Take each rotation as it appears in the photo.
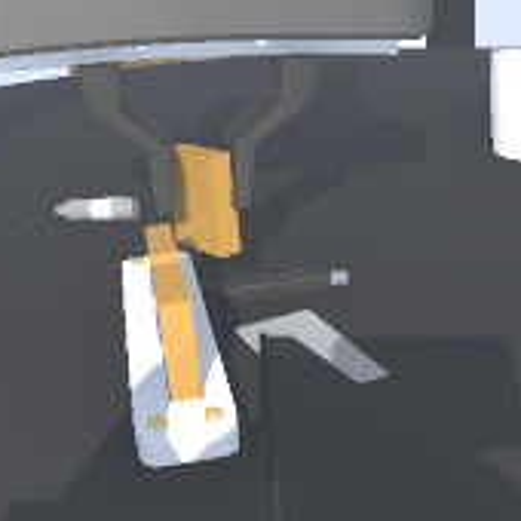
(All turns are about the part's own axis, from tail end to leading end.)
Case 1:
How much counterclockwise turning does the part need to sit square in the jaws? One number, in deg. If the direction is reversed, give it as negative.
-29
